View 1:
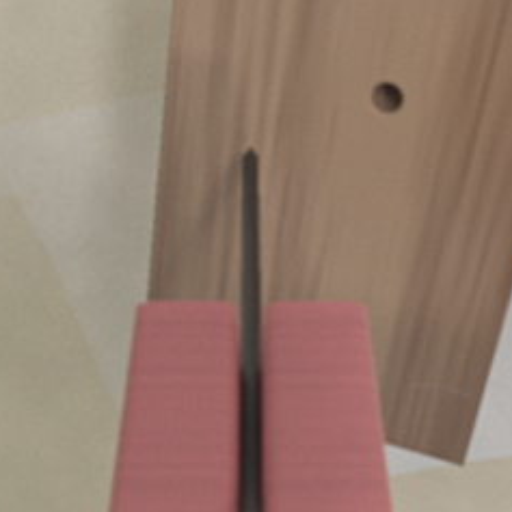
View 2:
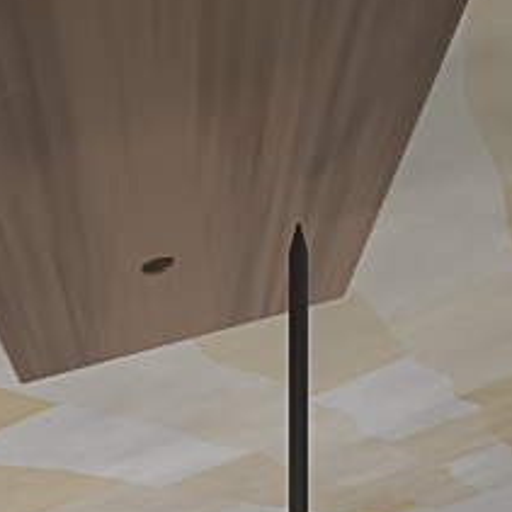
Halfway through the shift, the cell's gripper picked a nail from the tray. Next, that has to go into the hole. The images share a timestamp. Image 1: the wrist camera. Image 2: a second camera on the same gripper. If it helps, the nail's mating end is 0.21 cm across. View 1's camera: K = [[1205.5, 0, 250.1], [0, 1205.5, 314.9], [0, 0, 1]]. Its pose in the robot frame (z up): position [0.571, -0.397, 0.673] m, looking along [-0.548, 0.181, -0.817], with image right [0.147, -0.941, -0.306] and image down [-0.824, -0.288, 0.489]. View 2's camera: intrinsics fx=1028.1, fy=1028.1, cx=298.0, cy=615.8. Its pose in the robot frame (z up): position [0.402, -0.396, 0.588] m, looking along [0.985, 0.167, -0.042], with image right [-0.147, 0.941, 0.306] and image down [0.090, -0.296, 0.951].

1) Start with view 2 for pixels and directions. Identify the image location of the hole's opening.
(158, 266)
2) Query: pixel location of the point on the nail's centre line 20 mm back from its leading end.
(298, 406)
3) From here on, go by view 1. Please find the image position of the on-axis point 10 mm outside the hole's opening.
(367, 129)
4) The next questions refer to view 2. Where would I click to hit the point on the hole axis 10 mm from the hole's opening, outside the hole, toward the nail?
(184, 348)
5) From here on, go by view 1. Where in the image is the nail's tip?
(250, 148)
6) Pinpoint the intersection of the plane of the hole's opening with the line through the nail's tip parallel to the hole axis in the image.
(258, 139)
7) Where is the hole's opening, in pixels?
(386, 98)
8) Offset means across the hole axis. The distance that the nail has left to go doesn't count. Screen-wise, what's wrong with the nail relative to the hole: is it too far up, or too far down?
It's too far down on the screen.
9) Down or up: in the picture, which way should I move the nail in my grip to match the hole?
up
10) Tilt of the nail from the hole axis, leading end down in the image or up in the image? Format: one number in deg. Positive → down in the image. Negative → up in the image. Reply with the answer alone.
-1
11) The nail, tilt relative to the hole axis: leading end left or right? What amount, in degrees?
18 degrees left
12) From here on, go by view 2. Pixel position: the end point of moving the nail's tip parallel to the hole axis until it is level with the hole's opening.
(289, 196)
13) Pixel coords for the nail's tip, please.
(298, 223)
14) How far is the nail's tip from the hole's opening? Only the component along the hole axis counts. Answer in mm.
3.1 mm
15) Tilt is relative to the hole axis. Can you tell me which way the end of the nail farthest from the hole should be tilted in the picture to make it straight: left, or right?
Right
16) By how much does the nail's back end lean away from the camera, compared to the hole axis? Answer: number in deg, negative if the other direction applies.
-2
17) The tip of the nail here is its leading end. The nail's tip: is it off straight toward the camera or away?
Away, by 2°.
